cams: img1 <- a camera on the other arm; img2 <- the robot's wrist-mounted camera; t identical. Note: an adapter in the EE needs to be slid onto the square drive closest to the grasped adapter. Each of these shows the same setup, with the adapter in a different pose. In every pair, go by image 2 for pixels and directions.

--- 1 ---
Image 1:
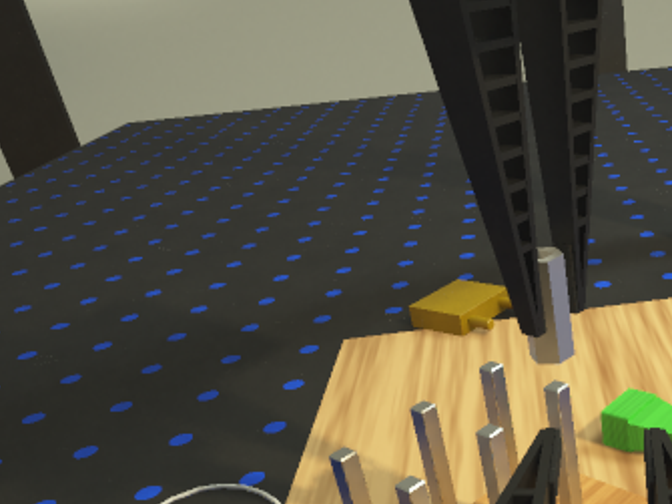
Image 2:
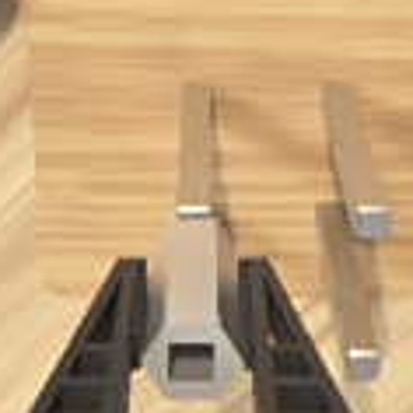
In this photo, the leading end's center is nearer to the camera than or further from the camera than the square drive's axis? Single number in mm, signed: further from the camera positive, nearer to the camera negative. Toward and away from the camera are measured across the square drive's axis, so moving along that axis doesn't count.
0.0
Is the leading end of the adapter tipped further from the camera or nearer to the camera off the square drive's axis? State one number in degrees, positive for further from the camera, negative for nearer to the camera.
0
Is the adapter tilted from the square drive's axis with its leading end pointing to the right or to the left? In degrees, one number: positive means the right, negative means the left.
0
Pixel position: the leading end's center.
[193, 252]
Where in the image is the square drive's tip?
[194, 224]
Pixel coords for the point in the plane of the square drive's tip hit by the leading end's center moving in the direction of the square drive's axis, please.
[194, 224]

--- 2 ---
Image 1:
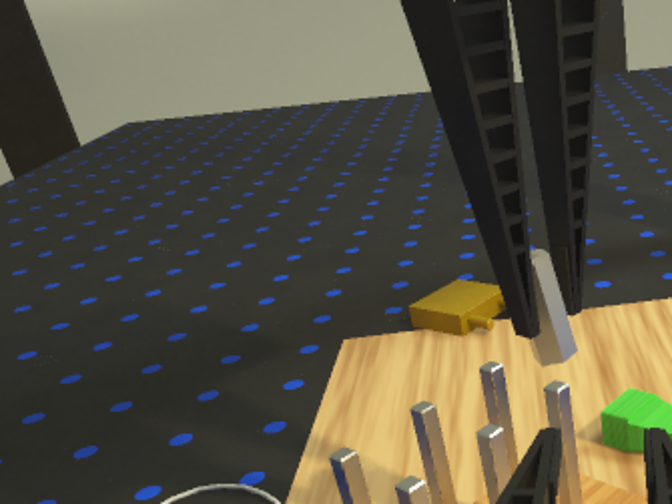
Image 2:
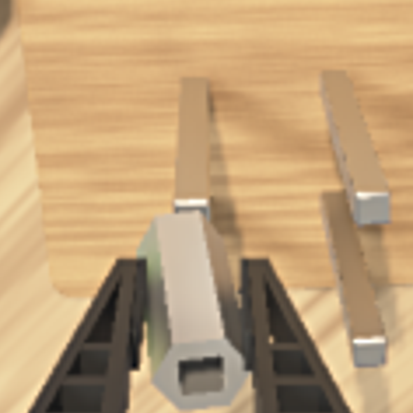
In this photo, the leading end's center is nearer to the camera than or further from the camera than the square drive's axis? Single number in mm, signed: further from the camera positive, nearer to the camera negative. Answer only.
0.2
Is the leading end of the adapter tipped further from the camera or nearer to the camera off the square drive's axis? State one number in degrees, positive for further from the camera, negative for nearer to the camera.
-7
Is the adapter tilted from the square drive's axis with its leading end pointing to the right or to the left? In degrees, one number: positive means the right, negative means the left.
-6
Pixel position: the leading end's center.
[180, 243]
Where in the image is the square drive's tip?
[191, 217]
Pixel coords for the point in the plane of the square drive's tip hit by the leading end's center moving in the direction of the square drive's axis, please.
[181, 218]

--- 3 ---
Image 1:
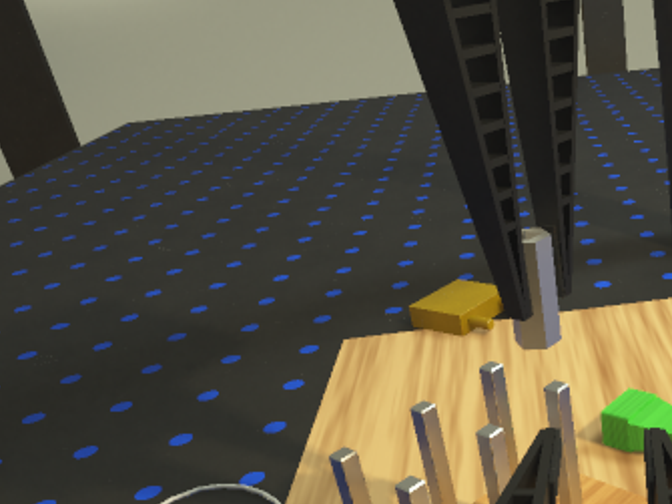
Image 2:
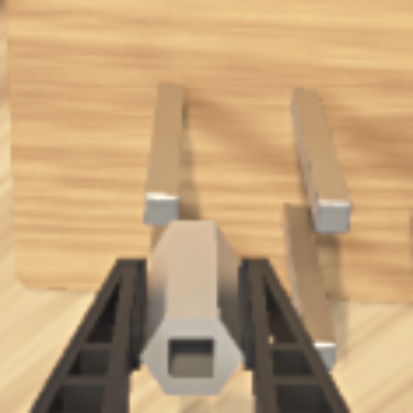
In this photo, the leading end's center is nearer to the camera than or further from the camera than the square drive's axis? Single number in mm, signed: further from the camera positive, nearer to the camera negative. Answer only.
-0.6
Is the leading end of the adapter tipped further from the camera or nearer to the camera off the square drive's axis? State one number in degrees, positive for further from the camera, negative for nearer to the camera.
1
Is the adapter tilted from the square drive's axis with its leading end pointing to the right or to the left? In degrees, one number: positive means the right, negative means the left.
0
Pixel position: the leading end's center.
[193, 255]
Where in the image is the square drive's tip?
[161, 211]
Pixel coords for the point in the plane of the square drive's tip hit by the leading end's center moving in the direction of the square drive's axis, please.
[194, 210]

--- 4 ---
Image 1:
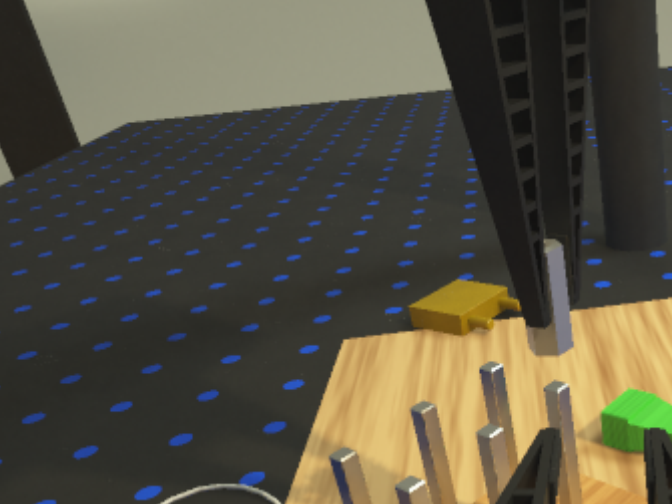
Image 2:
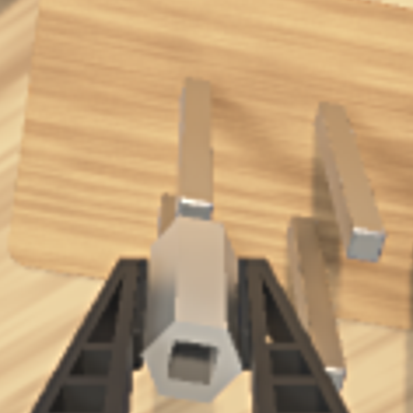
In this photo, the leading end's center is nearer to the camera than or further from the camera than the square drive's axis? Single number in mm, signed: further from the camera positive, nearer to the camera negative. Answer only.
0.0
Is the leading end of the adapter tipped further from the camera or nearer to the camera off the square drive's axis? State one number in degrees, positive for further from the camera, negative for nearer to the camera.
0
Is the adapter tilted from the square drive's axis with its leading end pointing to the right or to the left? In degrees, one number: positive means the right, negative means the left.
0
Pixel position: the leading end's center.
[194, 252]
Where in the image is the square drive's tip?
[194, 217]
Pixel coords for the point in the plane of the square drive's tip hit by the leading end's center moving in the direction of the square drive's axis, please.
[194, 217]
